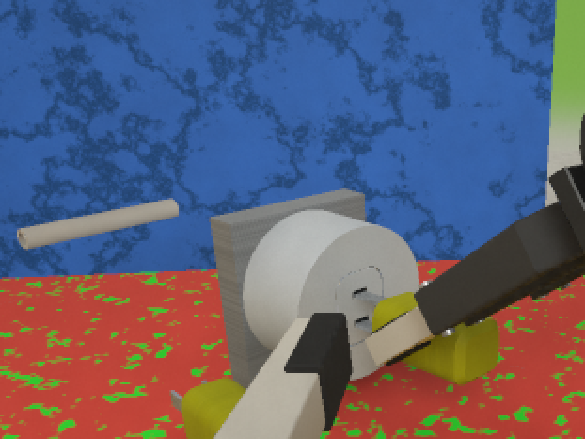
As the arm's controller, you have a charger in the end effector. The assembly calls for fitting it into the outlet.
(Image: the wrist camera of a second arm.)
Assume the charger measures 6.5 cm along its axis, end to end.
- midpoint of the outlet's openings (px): (360,306)
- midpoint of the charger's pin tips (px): (360,308)
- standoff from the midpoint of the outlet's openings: 1.4 mm
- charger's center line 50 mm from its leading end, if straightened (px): (451,343)
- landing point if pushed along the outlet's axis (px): (357,307)
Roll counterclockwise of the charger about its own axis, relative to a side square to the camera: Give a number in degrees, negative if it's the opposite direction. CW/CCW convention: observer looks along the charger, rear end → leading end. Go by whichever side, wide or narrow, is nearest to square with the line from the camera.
29
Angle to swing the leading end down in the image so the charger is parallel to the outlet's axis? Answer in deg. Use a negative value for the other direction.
0
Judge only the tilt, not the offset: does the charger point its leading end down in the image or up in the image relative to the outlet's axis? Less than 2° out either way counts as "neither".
neither
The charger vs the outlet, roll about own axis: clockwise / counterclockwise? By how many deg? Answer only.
clockwise, 3°
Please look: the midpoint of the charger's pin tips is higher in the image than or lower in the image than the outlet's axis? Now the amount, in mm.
lower, 0.8 mm
